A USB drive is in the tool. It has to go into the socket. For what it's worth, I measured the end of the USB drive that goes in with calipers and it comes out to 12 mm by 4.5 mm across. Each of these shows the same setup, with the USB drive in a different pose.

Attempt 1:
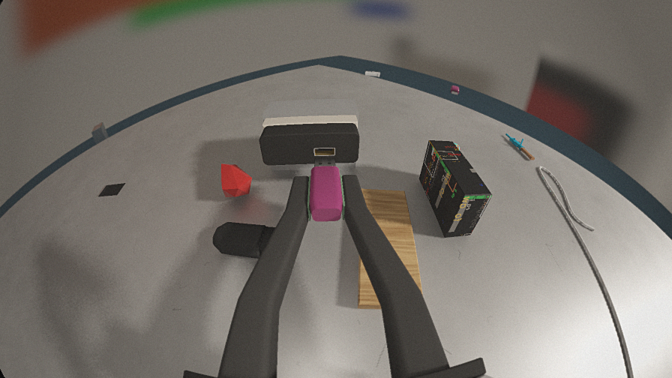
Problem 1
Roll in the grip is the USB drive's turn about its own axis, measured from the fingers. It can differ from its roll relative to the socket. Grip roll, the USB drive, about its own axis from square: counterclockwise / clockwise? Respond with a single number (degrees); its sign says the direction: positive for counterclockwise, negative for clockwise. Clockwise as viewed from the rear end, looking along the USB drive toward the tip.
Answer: 0

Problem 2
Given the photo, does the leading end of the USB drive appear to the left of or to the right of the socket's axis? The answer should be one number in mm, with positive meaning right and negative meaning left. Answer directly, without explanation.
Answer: 0

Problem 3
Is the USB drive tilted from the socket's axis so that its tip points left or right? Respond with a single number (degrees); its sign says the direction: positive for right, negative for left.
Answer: 0

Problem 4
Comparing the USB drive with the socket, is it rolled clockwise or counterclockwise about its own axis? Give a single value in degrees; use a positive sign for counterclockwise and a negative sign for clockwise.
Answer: 0

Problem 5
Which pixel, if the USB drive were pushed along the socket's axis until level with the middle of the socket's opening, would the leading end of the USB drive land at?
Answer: (324, 151)

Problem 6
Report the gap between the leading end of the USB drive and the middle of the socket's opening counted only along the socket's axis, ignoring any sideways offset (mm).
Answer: 11 mm

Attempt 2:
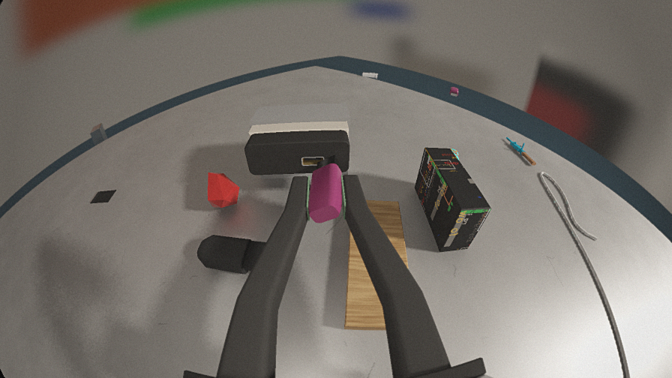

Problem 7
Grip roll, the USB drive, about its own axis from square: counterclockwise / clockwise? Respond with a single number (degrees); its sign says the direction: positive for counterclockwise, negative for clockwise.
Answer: 28

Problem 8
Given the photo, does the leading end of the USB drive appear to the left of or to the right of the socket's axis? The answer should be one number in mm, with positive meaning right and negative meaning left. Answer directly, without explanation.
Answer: 9

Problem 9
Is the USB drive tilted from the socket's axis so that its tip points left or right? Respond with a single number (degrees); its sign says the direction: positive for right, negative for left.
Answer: 3

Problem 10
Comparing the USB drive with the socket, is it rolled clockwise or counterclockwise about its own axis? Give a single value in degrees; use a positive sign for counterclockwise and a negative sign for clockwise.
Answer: 28

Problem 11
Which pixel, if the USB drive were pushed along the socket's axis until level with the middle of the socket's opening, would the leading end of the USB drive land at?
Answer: (327, 160)

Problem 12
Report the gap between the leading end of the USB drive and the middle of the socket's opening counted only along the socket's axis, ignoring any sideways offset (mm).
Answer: 1 mm

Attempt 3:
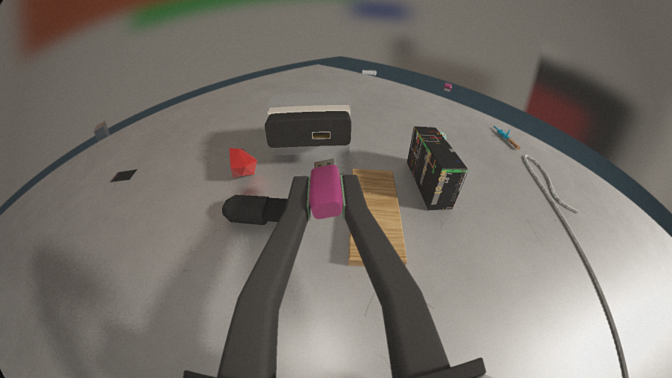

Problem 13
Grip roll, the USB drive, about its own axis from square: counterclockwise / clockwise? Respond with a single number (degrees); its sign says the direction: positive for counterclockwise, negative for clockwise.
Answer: 12

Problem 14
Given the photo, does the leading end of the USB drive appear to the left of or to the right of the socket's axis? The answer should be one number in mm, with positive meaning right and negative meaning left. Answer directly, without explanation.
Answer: 2

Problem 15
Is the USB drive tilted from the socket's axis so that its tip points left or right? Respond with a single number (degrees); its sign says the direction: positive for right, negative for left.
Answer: 0

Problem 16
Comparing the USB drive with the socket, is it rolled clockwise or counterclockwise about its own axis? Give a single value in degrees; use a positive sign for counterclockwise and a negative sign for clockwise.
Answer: 12

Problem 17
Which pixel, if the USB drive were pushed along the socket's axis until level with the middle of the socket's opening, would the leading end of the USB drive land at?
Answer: (324, 135)

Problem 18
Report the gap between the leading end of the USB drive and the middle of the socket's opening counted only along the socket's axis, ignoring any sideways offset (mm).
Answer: 37 mm

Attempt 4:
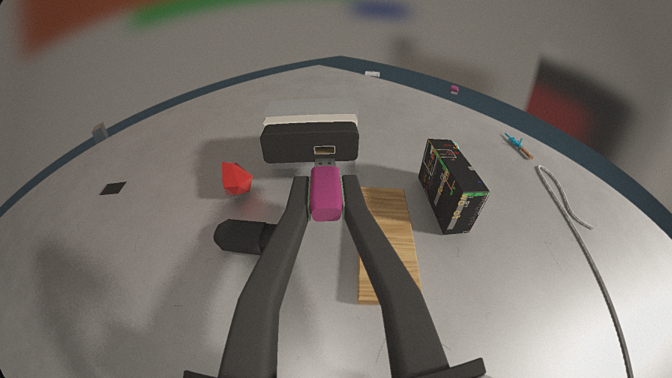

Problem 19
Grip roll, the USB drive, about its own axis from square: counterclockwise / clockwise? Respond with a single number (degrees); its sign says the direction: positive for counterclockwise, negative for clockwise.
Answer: 0

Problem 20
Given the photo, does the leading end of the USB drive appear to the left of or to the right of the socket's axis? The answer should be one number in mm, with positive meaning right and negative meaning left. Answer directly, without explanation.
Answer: 0

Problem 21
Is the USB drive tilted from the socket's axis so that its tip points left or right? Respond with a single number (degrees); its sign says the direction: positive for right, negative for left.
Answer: 0

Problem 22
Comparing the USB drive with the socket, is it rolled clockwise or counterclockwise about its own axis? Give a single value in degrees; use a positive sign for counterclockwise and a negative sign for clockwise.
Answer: 0

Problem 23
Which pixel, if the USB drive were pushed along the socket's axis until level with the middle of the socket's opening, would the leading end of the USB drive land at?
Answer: (324, 150)

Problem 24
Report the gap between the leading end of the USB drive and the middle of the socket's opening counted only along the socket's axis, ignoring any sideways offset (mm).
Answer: 13 mm

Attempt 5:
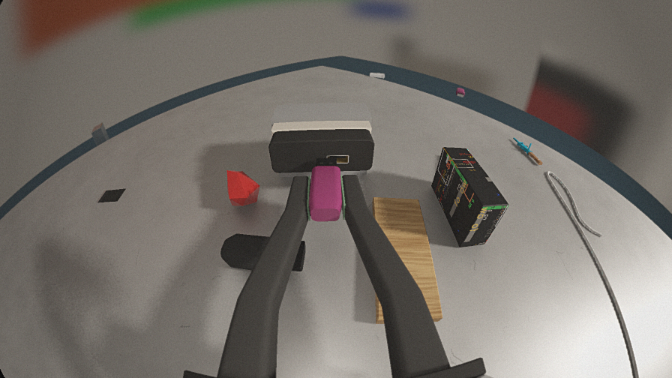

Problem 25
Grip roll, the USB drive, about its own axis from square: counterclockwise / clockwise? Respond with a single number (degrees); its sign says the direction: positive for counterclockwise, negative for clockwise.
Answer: 0

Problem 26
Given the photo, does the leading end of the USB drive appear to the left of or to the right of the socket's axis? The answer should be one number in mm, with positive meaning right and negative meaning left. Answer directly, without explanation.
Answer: -7

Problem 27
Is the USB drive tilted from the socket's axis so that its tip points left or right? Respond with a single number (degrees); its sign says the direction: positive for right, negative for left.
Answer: 2

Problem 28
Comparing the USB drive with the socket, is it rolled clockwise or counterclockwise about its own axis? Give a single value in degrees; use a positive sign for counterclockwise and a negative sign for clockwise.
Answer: 0

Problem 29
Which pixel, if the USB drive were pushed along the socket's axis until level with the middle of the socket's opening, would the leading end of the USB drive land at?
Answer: (326, 159)

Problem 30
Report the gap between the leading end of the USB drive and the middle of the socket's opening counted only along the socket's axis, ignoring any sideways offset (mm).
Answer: 2 mm

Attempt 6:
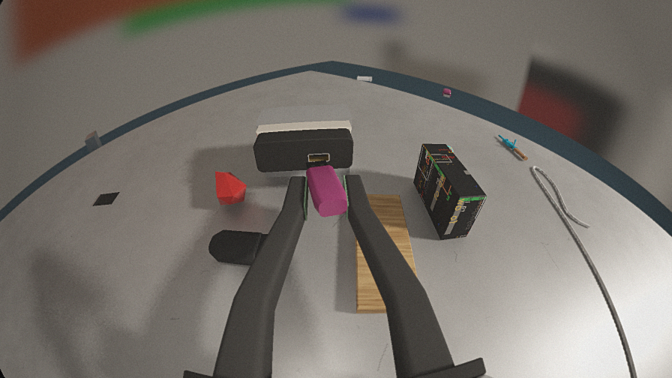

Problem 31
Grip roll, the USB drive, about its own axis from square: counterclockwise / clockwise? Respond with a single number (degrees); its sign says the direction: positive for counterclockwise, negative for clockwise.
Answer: 1

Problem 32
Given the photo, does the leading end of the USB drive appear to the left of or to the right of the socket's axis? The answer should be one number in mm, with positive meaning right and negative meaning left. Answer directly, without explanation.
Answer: -2

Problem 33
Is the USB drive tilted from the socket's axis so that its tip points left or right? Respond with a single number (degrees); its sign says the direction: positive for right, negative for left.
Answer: -9

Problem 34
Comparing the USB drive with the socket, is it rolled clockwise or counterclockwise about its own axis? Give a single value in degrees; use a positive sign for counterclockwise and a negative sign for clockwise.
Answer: 0

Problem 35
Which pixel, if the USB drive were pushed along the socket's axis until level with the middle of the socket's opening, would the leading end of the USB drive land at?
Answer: (315, 156)

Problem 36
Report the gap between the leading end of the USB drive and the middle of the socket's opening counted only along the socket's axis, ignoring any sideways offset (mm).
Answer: 9 mm

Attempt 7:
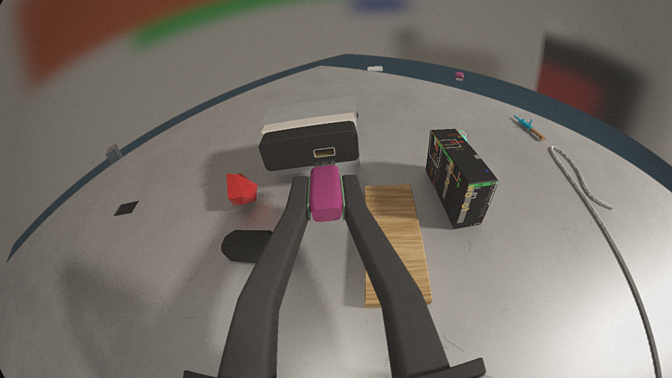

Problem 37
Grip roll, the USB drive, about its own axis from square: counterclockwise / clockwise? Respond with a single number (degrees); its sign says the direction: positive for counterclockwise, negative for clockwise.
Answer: 7

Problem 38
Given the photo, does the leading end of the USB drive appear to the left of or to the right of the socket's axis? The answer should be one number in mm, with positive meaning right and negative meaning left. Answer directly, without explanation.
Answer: 0

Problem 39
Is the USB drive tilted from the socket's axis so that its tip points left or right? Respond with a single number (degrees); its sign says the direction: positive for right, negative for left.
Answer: 0

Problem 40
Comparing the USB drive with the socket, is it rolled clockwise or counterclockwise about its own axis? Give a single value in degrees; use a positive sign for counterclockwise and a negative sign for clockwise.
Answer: 0

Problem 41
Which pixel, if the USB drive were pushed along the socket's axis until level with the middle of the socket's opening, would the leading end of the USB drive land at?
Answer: (324, 152)

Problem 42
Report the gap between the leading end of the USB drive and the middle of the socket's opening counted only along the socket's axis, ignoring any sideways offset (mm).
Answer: 10 mm
